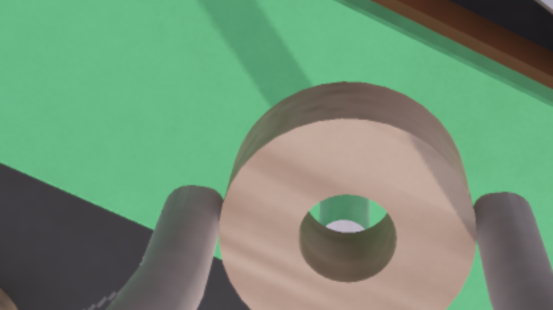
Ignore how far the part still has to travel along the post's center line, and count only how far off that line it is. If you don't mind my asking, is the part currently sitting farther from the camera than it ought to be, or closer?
closer
